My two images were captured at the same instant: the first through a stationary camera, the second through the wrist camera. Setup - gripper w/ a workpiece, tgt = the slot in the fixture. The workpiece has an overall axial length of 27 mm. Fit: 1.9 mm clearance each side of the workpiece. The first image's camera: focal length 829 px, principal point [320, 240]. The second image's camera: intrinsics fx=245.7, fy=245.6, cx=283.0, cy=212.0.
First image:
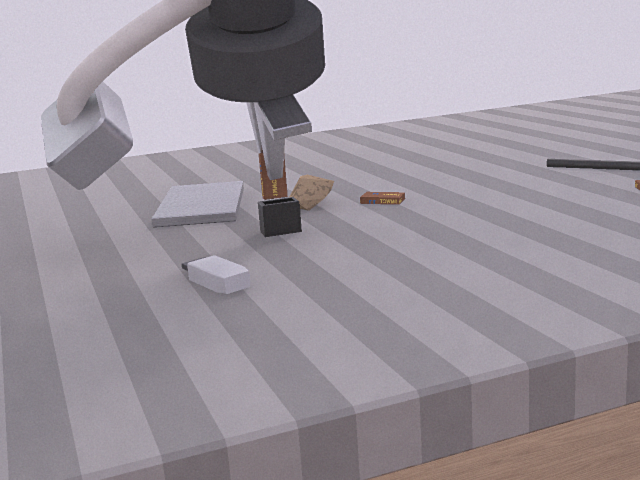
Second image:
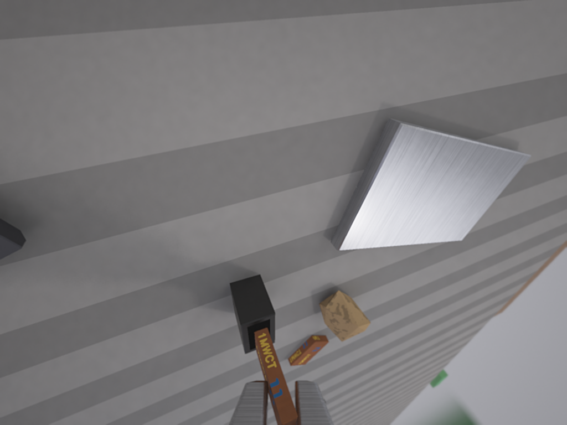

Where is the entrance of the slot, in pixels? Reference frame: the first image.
[278, 201]

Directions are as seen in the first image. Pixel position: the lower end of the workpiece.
[275, 197]

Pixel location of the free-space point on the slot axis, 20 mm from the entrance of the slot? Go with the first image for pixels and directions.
[275, 168]

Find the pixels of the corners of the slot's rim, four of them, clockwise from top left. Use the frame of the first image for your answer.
[261, 201], [291, 197], [295, 200], [265, 204]

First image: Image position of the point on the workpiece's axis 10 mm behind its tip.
[273, 181]

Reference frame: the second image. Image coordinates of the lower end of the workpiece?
[261, 339]

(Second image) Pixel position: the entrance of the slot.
[259, 335]

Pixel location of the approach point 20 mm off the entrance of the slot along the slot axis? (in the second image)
[277, 393]

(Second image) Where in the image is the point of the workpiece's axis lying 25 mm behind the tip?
[286, 419]

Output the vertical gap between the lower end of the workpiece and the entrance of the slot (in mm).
2 mm

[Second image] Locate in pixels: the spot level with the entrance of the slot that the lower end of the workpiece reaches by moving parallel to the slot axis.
[259, 333]

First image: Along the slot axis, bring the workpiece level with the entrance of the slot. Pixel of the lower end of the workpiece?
[275, 201]

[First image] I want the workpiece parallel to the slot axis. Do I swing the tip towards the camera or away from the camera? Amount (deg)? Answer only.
0 deg

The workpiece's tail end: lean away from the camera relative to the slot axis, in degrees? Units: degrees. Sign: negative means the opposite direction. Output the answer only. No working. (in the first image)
0

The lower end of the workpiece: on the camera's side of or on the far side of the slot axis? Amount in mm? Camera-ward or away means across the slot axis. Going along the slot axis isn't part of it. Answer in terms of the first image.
0 mm

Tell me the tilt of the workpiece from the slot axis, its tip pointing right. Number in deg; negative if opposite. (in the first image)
0
